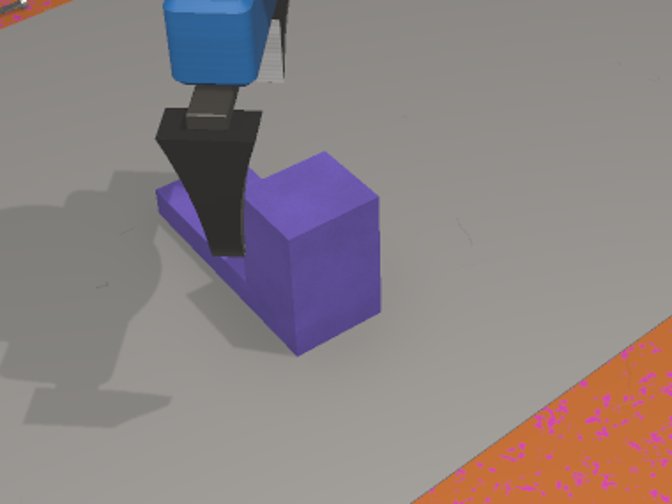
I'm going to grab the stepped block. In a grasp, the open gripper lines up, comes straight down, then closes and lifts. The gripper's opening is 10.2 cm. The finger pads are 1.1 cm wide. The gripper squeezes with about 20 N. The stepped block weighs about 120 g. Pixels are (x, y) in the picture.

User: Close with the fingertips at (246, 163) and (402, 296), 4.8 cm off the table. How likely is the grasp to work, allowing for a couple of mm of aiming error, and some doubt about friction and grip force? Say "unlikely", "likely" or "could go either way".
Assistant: likely
